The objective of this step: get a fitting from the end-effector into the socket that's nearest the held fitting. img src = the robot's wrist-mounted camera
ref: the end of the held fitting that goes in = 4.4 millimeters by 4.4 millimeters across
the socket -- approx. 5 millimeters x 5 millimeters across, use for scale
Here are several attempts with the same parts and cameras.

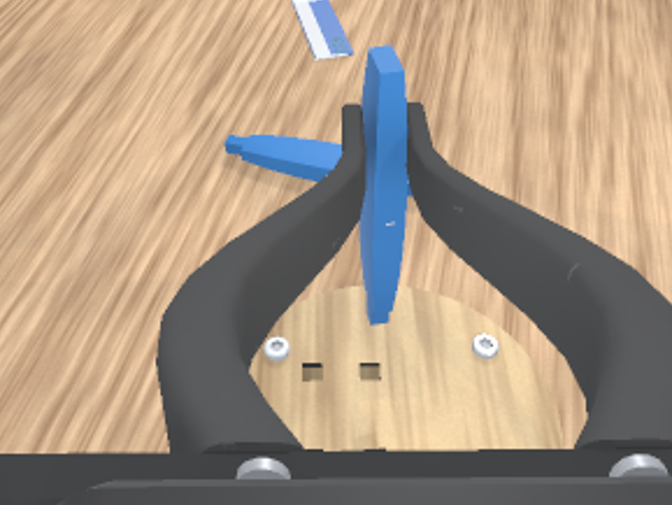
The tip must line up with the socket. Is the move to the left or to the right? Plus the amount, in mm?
Left, 1.3 mm
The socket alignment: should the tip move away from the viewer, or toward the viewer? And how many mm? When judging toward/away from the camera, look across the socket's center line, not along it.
Toward, 2.5 mm

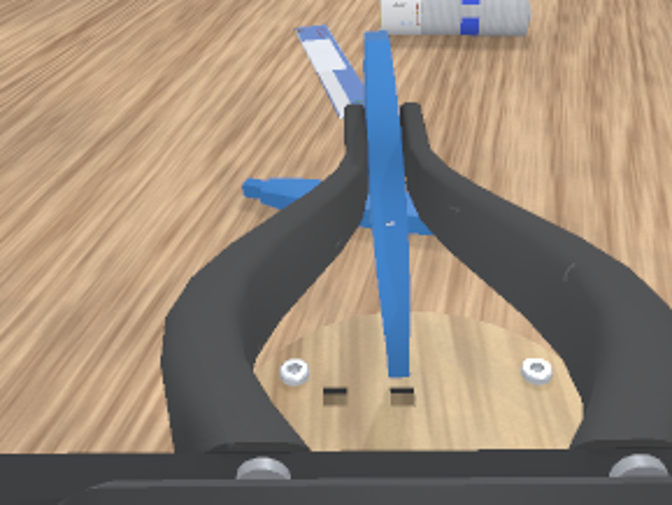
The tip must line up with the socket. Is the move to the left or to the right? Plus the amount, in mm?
Right, 0.9 mm
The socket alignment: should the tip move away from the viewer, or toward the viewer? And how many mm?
Toward, 3.5 mm
